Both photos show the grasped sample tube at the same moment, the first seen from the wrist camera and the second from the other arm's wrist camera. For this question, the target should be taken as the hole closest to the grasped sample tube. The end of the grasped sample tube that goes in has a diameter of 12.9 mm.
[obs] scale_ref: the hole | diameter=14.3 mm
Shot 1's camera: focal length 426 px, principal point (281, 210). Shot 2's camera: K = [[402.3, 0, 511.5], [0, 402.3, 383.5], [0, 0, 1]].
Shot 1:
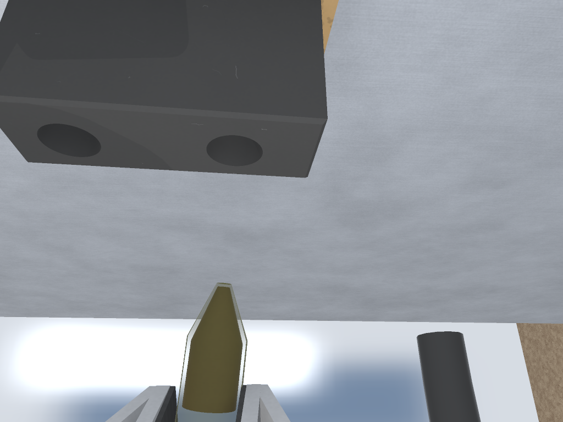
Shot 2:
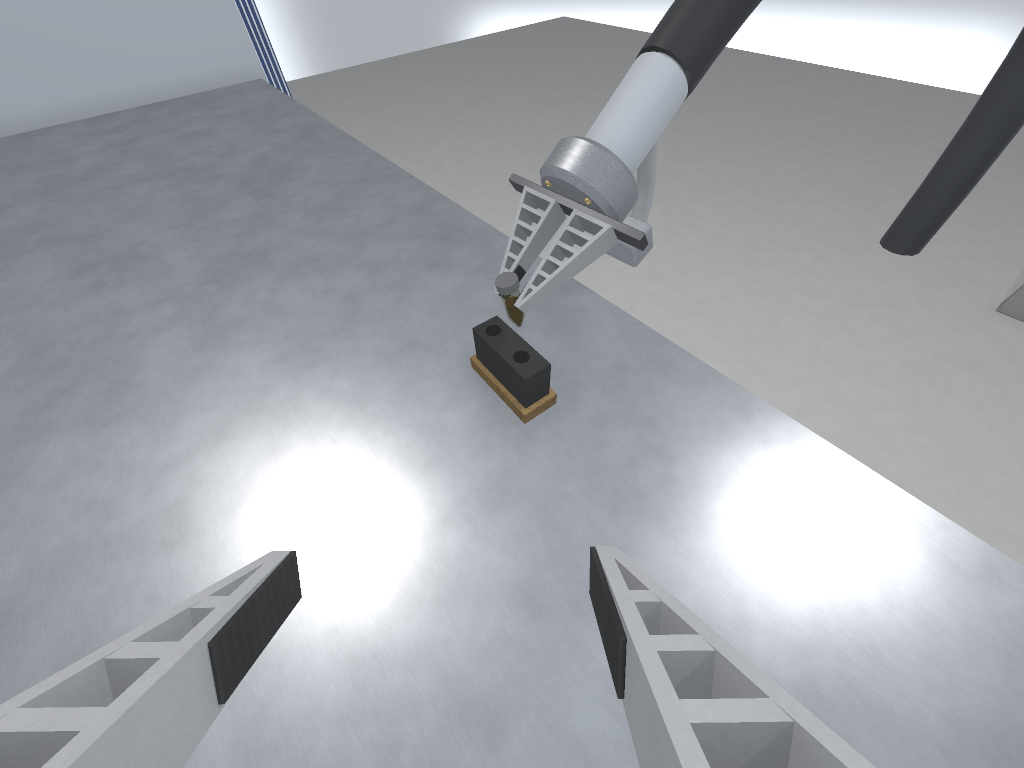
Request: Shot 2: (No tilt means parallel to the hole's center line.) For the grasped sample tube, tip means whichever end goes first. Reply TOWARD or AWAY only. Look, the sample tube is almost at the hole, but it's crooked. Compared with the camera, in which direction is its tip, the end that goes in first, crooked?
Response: AWAY
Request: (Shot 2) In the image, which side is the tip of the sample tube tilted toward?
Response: Right
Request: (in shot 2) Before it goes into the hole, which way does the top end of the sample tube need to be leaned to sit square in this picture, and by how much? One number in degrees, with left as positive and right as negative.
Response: -10°
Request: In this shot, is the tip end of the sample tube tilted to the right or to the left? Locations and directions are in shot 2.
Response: It's tilted to the right.
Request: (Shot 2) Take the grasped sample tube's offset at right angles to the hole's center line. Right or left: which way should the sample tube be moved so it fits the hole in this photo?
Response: right
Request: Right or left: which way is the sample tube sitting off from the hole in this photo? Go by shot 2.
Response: left
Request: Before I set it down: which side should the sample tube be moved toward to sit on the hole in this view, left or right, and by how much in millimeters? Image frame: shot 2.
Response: Right, 0.7 millimeters
